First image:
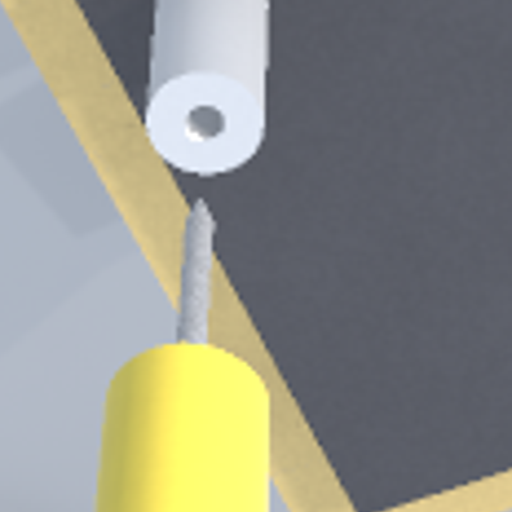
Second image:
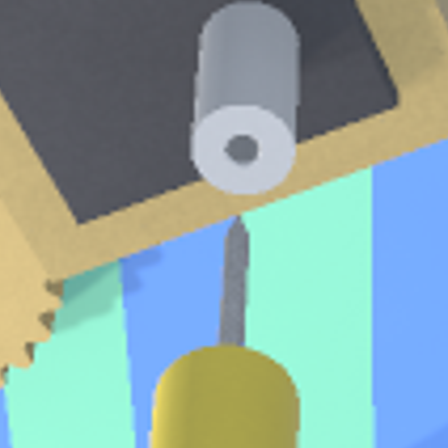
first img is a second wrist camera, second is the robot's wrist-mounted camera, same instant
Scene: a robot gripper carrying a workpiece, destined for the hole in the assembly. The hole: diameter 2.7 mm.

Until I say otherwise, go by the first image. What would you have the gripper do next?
It's lined up and straight, so slide it straight in.
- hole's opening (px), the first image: [204, 123]
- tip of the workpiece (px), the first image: [200, 199]
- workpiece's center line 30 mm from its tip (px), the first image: [183, 465]
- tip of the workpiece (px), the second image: [238, 215]
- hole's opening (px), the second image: [243, 150]
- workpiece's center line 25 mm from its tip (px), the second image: [226, 410]
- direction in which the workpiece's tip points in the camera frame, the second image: [0.00, -0.72, 0.69]
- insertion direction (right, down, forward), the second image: [0.00, -0.72, 0.70]
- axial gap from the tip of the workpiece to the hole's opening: 0.96 cm
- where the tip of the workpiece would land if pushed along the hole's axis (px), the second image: [242, 150]
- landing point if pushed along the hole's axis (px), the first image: [205, 124]
